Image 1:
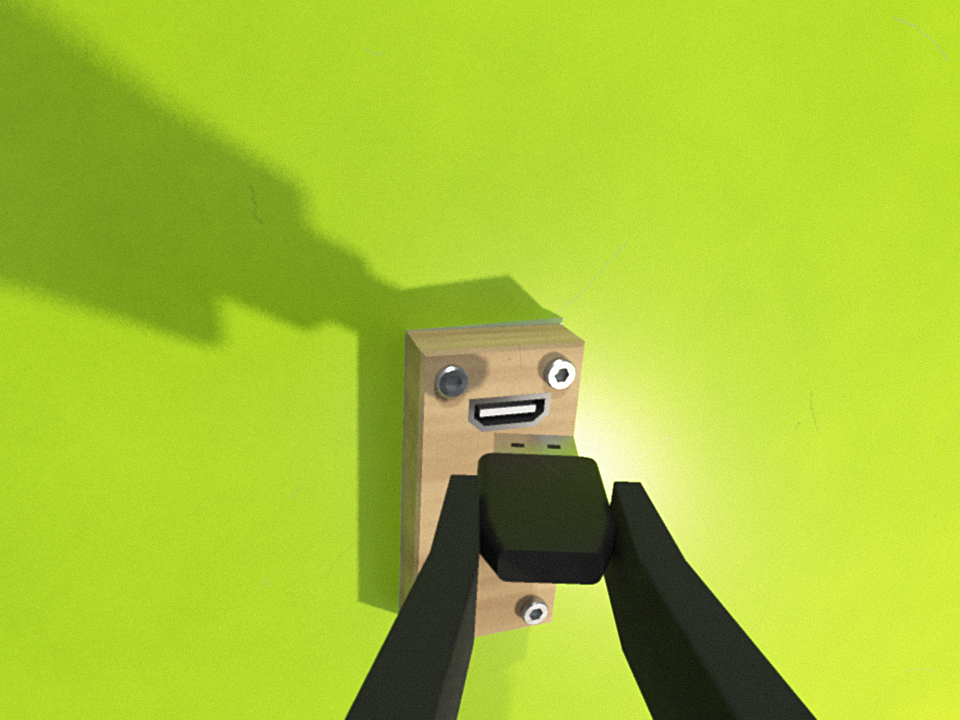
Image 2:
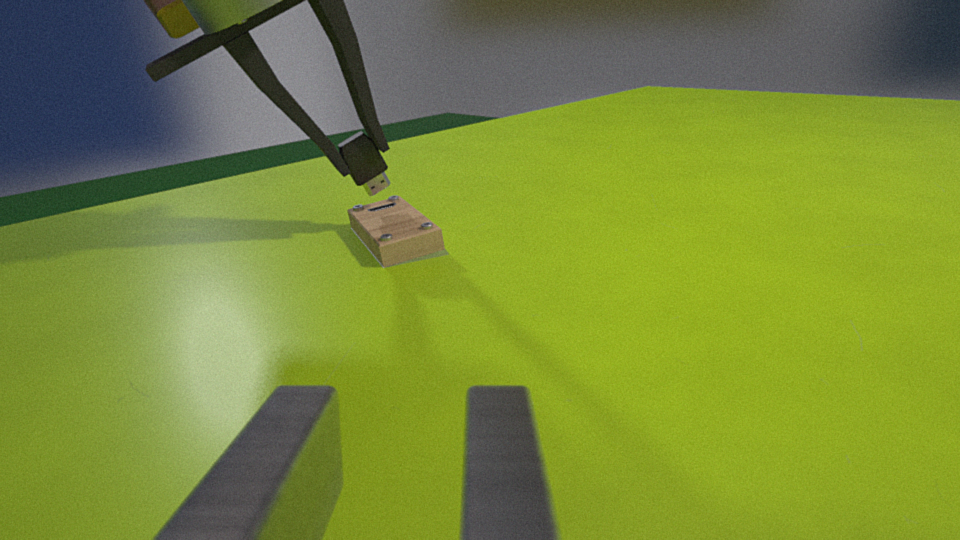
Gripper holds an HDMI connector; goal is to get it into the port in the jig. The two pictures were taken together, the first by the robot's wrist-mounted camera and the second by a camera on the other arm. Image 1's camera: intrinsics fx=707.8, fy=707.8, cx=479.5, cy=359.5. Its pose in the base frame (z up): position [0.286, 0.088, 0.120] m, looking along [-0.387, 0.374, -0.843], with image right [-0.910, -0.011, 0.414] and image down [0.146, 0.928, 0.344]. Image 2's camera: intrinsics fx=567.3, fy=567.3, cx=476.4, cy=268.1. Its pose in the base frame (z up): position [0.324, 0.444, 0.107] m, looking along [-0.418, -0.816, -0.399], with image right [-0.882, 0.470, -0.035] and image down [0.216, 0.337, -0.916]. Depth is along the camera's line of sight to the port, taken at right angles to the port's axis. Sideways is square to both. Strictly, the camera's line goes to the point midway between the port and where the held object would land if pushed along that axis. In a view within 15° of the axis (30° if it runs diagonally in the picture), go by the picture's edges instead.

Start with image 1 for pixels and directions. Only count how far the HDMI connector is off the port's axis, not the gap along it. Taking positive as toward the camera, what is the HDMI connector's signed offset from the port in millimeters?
-1.3 mm

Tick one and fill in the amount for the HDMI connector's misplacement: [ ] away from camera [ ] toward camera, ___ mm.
Away from camera, 1.3 mm

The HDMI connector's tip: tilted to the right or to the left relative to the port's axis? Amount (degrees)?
Right, 16°

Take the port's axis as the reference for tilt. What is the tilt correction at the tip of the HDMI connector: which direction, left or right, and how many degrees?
Left, 16°
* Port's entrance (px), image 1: [509, 412]
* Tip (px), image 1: [532, 444]
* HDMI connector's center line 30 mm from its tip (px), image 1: [549, 556]
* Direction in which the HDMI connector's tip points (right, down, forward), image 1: [-0.01, -0.40, 0.92]
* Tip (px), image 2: [380, 189]
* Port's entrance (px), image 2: [382, 207]
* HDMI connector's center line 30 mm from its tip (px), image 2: [352, 142]
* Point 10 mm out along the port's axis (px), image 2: [378, 190]
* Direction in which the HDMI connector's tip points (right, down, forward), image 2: [0.38, 0.74, 0.56]
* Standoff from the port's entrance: 10.6 mm
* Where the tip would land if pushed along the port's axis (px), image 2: [383, 207]
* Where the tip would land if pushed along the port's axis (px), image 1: [511, 419]
